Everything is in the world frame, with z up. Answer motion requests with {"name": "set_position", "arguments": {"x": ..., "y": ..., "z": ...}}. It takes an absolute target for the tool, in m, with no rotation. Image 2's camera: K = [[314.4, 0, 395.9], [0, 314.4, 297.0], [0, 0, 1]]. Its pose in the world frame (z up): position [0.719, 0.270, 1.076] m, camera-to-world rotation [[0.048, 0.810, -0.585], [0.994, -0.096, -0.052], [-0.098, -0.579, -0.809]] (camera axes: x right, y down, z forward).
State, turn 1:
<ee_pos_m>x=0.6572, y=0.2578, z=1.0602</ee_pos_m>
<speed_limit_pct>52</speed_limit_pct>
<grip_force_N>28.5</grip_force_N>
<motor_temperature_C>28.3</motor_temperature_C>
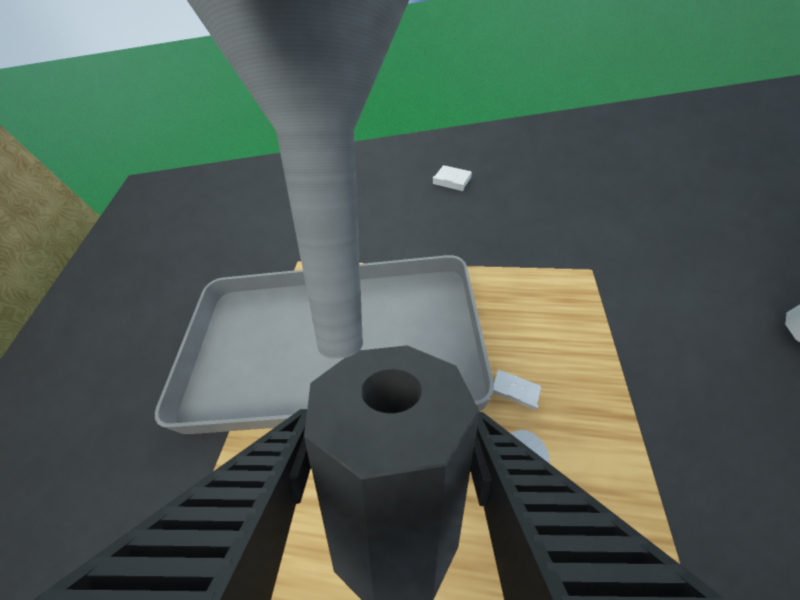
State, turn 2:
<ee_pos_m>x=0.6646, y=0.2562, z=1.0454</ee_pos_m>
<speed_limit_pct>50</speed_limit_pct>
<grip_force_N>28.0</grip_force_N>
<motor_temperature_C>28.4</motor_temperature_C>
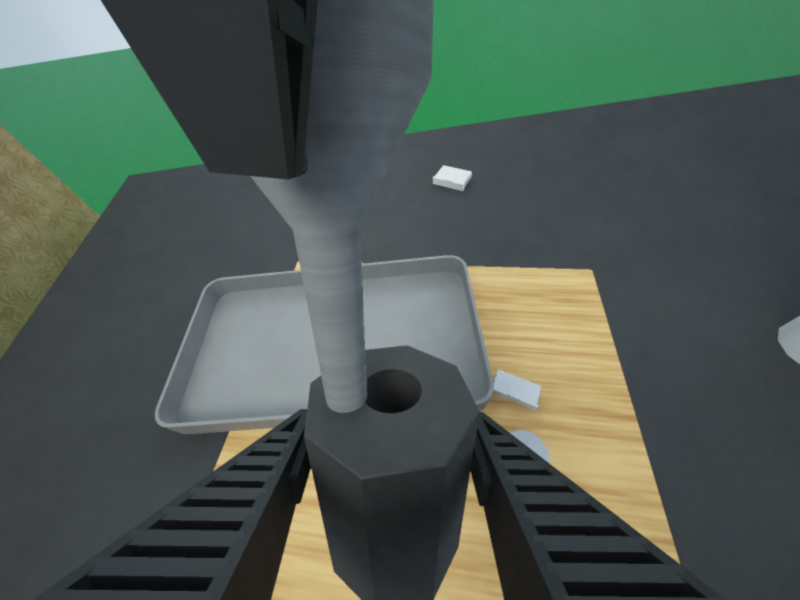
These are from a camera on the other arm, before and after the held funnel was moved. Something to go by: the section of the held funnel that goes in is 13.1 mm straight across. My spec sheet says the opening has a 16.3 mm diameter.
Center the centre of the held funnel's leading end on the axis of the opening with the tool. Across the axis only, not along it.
{"name": "set_position", "arguments": {"x": 0.6624, "y": 0.2677, "z": 1.0431}}

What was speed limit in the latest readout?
50%
